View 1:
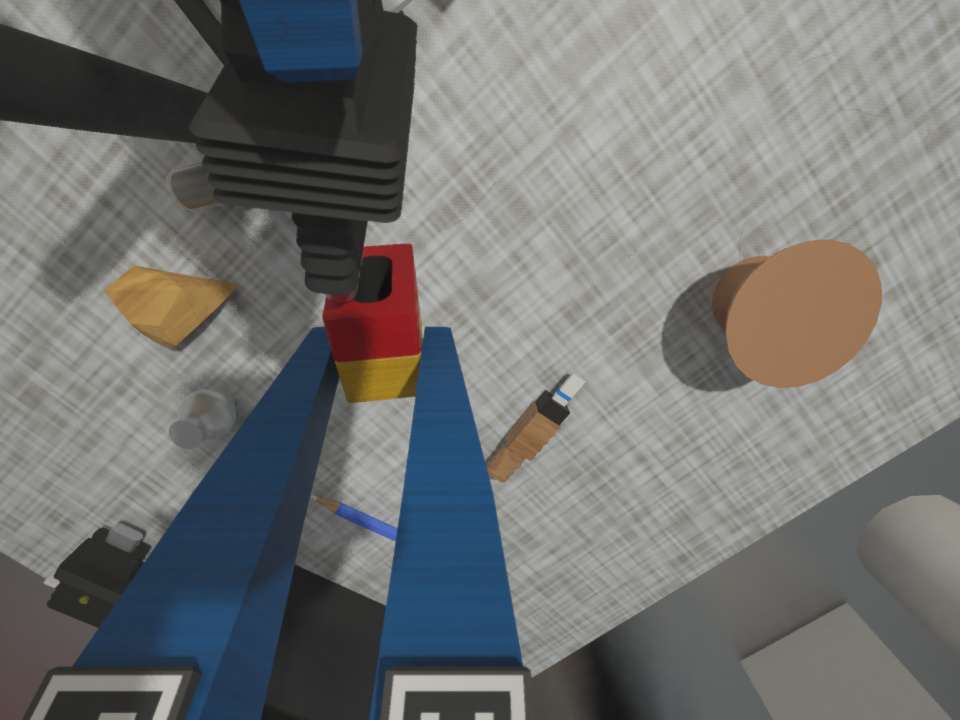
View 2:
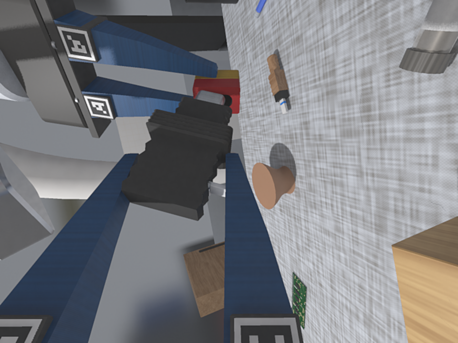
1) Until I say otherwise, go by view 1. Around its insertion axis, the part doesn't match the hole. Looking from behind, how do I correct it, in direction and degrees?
Counter-clockwise by 4.9°

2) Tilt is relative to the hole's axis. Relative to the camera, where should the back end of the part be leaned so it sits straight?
Away from the camera

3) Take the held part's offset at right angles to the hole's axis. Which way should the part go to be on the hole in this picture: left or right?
right

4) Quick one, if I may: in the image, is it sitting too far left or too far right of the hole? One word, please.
left

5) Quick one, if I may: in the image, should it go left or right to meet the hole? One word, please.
right

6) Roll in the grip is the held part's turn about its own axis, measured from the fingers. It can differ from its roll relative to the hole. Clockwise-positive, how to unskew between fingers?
-3.8°

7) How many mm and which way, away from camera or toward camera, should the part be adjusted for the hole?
1.8 mm away from the camera.

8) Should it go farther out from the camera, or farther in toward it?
Farther out from the camera, 1.8 mm.

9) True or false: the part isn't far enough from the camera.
True

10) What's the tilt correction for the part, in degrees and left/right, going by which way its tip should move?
5.8° right

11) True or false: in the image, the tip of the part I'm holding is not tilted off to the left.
False
